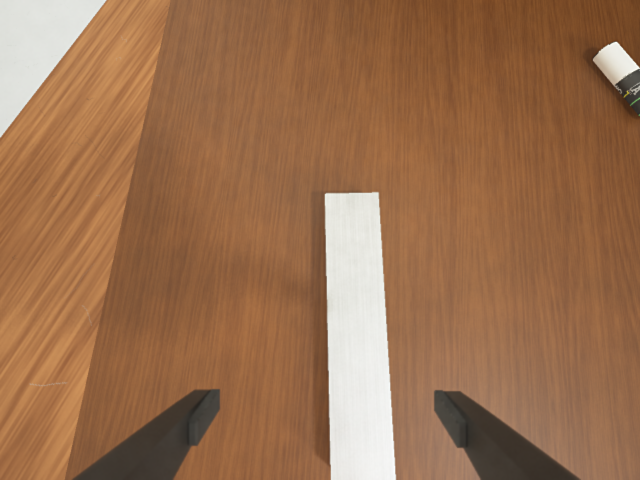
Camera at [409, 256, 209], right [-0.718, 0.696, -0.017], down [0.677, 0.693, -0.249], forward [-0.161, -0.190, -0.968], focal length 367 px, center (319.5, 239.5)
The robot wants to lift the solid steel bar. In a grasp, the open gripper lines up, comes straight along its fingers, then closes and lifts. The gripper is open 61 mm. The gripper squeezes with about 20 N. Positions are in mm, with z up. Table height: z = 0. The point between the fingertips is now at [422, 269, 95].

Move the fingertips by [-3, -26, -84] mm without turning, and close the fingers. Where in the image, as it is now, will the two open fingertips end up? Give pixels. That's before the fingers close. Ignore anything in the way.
[237, 328] and [354, 329]

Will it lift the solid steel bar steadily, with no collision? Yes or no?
No
